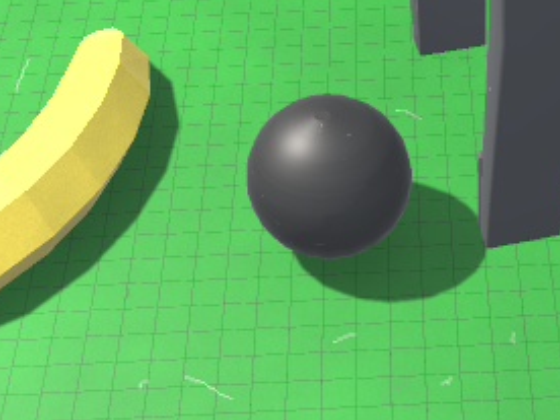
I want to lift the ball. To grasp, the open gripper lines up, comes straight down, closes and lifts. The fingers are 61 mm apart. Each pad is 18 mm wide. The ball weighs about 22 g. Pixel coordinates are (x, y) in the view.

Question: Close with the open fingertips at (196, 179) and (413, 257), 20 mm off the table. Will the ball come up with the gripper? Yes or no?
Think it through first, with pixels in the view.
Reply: Way in: clear.
The fingers overlap it by 20 mm from their tips.
Width at the pads: 38 mm
Once gripped, the pads press on it about 20° from head-on.
Weight: about 22 g
Center of mass: (329, 176), 13 mm horizontally from the middle of where it's gripped
The pads can hold that.
Answer: Yes
